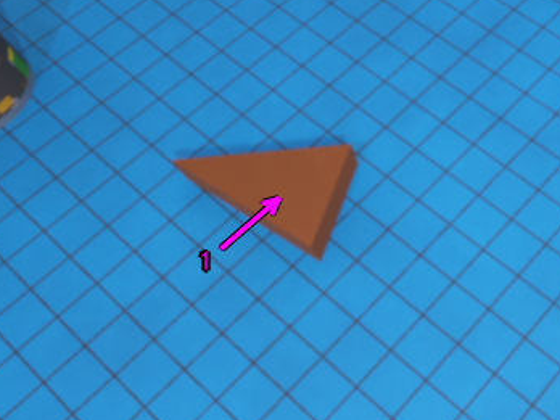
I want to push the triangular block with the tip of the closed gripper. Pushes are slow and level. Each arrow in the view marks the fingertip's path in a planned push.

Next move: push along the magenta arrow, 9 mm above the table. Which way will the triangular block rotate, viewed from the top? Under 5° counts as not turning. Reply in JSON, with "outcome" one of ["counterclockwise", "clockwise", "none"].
{"outcome": "none"}
